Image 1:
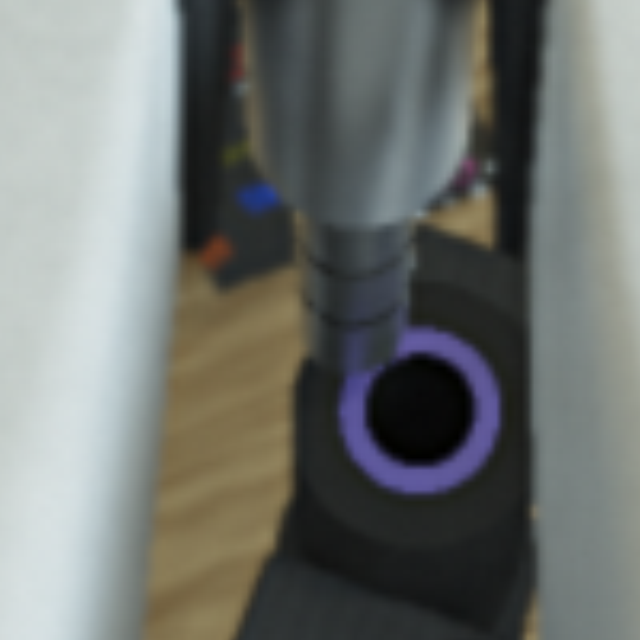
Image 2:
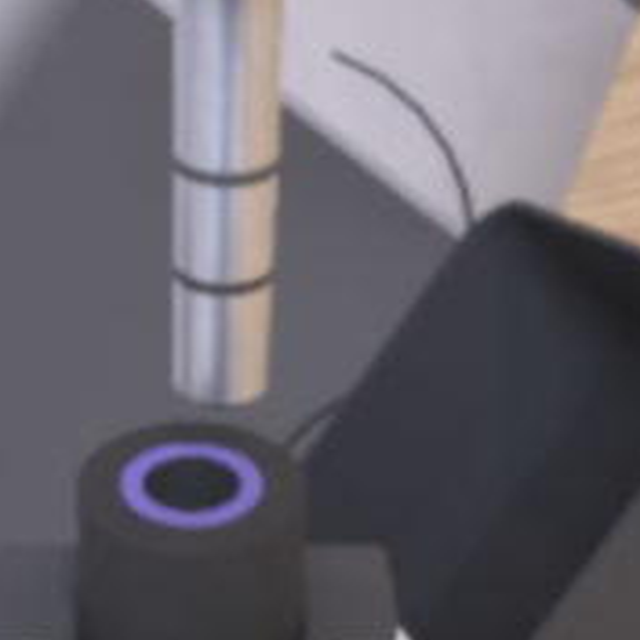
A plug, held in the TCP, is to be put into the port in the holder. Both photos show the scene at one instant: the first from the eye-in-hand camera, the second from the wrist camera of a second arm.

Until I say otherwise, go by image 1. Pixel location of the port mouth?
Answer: (420, 409)

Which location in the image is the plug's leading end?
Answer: (351, 325)

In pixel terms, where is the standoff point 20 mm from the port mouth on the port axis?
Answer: (430, 291)

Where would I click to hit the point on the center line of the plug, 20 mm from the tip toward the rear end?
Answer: (356, 196)

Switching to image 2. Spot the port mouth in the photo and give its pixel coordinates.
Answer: (191, 483)

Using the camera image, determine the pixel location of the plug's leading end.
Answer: (220, 391)

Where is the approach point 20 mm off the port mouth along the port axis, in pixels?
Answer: (194, 209)

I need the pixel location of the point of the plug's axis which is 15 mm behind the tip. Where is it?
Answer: (225, 188)

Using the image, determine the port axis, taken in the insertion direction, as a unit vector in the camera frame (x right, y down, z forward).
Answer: [-0.03, 0.86, 0.51]

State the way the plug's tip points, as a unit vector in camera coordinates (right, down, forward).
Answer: [-0.03, 0.86, 0.52]

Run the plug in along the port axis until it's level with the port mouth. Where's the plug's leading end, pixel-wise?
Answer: (219, 441)

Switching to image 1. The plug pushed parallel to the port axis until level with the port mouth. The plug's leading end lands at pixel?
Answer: (351, 348)

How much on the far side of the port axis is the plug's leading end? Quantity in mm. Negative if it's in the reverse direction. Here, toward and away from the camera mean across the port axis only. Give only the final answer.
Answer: 3

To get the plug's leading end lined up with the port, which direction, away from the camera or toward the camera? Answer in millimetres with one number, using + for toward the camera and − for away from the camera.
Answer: 3

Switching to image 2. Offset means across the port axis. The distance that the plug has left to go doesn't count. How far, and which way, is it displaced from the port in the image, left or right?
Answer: 2 mm right
